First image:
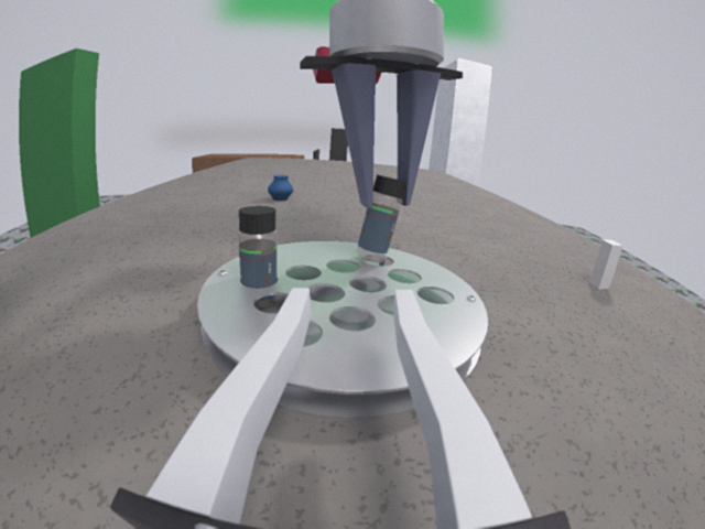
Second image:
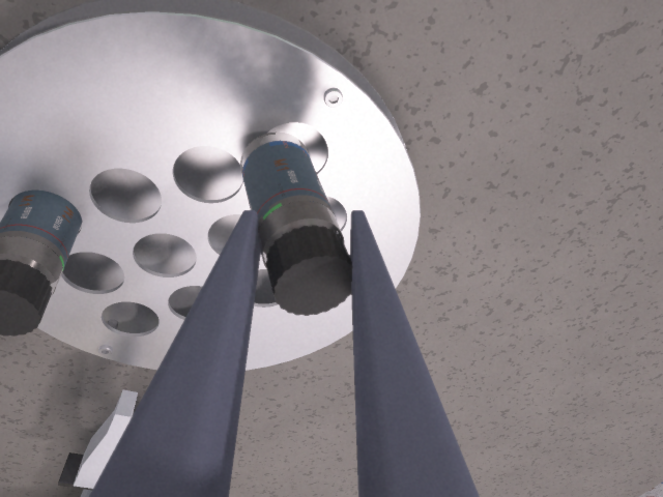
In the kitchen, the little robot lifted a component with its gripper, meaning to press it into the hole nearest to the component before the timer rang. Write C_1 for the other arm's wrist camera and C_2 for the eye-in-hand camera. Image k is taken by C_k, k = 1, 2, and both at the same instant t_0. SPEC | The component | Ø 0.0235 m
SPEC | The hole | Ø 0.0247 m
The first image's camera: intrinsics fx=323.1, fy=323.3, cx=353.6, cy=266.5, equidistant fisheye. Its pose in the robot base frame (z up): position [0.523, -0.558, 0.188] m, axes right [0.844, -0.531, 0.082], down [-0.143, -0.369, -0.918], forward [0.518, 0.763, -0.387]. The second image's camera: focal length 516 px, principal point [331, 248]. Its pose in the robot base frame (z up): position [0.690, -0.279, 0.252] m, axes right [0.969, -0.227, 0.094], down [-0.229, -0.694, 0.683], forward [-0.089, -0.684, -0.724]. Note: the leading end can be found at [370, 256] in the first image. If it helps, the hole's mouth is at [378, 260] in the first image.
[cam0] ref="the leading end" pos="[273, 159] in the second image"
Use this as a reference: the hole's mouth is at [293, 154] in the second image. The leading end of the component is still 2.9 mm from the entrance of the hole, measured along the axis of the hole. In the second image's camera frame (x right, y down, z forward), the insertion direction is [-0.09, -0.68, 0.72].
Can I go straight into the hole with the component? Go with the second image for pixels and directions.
No. Tilt the component's back end 10° to the left, pivoting on its leading end. Move the component 7.0 mm to the right. Then guide it straight in.
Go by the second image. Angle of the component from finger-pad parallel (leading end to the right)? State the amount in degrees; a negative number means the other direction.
-15
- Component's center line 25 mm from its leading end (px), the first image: [378, 225]
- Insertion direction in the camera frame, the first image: [-0.08, 0.92, 0.39]
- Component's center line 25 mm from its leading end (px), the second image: [288, 203]
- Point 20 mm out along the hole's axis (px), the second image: [296, 188]
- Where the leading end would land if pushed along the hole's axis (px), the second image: [273, 155]
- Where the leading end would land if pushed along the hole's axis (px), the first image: [369, 260]
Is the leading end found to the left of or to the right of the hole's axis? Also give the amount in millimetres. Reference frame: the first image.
Left, 6.4 mm
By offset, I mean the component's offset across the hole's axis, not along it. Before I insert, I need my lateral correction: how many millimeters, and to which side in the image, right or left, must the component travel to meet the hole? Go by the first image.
6.4 mm, right
